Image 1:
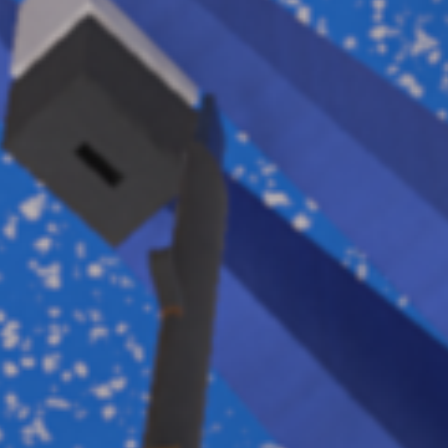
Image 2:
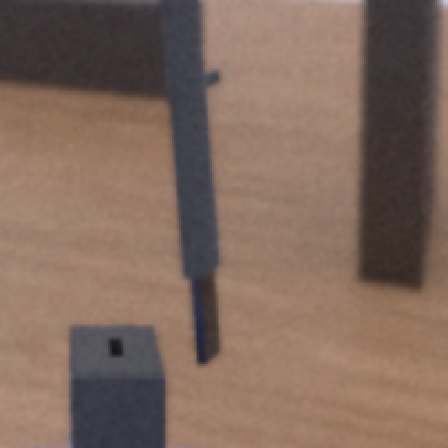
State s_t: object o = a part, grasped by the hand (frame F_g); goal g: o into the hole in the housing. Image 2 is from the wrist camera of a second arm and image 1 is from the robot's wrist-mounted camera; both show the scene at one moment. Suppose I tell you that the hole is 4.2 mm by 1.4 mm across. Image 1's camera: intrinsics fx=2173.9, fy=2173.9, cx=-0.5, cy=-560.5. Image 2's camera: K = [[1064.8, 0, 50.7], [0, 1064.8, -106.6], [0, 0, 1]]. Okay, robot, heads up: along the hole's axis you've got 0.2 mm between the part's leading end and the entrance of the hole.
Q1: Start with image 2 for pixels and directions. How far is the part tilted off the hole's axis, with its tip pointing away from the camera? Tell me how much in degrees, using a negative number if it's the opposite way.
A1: -2
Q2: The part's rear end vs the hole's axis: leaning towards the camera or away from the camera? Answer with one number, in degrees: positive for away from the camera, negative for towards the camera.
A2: 2
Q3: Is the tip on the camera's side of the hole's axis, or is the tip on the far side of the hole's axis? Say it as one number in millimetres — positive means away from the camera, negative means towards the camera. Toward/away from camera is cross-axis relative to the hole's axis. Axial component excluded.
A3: -2.0
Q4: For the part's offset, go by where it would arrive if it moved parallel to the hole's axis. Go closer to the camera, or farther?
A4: Farther.
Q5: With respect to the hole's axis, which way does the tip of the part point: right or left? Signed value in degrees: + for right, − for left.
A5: 5
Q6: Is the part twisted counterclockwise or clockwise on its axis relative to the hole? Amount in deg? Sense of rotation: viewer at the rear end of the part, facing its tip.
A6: clockwise, 32°
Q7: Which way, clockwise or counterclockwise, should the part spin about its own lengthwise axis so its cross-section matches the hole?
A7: counterclockwise
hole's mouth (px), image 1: (99, 165)
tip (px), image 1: (213, 116)
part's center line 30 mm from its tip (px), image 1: (178, 393)
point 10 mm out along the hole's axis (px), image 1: (94, 245)
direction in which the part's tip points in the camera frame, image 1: [0.16, -0.25, 0.95]
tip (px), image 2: (209, 358)
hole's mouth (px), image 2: (115, 347)
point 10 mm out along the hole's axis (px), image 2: (115, 247)
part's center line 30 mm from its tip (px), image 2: (184, 48)
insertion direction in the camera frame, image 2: [0.00, 1.00, 0.00]
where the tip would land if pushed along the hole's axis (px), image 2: (209, 360)
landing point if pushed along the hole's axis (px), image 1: (213, 114)
